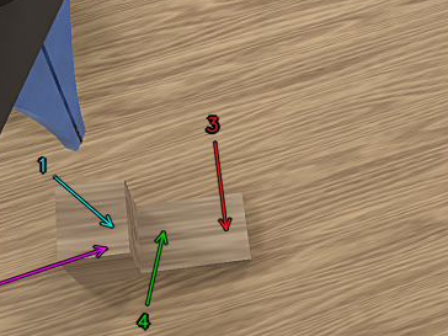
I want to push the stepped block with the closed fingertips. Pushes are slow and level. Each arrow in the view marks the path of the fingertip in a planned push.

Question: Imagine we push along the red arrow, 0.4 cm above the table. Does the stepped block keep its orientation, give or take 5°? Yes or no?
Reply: No
